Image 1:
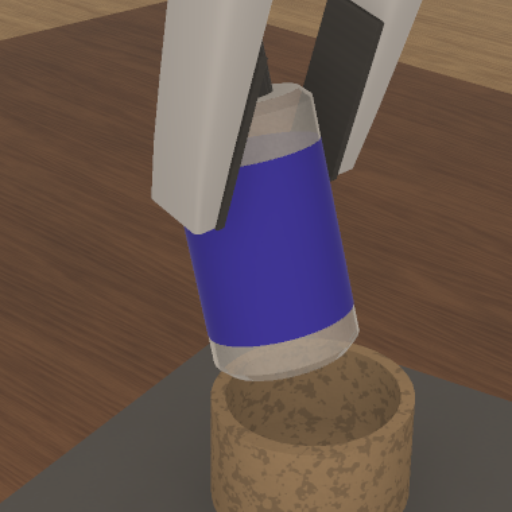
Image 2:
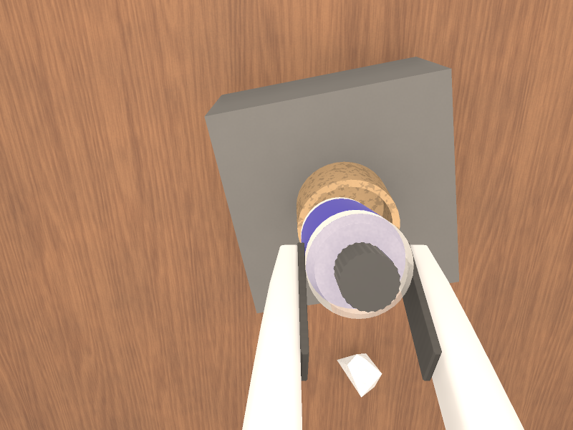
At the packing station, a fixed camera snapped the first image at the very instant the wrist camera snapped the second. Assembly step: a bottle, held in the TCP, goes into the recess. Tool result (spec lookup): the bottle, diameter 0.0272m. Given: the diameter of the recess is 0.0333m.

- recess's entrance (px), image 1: (313, 392)
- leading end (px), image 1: (289, 354)
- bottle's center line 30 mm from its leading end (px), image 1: (256, 199)
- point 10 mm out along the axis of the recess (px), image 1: (315, 347)
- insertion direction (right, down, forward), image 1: [-0.06, 0.94, 0.35]
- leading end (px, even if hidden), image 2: (338, 234)
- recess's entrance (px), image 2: (348, 228)
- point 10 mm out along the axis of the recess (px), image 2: (352, 240)
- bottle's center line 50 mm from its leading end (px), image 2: (361, 270)
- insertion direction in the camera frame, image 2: [0.00, -0.41, 0.91]
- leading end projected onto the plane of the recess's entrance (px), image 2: (335, 222)
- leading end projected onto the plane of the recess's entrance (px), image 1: (288, 399)

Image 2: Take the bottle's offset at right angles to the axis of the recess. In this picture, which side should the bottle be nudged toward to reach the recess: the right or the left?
It should be nudged toward the right.

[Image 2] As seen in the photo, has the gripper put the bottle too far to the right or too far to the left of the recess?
It has put it too far to the left.

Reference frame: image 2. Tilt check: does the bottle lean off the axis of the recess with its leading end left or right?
left

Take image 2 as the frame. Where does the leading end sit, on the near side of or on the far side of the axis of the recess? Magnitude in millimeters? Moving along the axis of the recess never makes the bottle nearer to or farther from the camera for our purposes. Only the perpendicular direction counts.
near side, 3.4 mm

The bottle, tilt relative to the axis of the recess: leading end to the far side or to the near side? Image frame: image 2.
far side

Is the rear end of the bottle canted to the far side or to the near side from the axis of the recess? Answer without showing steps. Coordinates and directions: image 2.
near side
